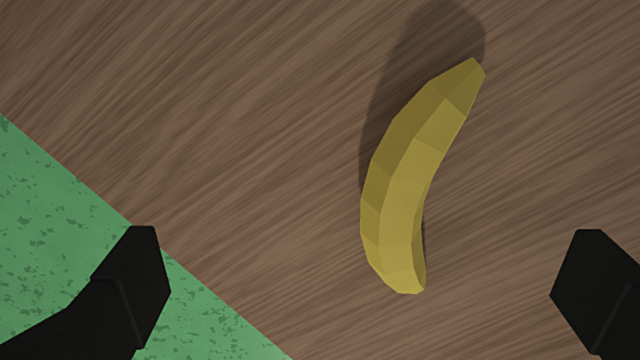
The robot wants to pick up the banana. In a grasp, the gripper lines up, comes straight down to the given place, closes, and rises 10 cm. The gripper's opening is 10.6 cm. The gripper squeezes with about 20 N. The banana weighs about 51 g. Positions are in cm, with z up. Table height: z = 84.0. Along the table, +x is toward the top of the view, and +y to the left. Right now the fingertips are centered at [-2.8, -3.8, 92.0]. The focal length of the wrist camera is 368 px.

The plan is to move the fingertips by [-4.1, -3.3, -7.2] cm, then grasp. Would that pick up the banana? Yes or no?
Yes
